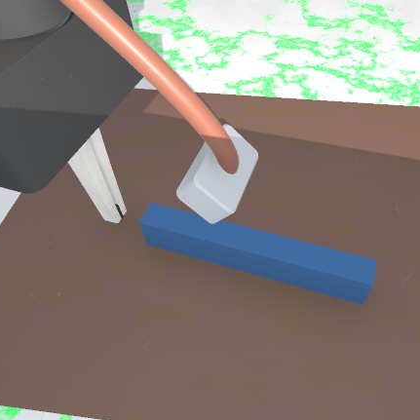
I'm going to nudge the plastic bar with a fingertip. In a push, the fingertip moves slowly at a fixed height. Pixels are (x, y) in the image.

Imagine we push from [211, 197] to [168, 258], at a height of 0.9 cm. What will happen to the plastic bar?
It slides, and turns counterclockwise by about 25° (seen from above).
